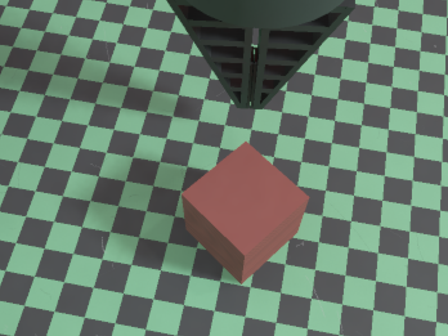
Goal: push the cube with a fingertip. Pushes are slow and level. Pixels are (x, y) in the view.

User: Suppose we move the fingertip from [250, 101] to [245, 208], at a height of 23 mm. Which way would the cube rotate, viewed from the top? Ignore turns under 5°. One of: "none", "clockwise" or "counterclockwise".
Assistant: none
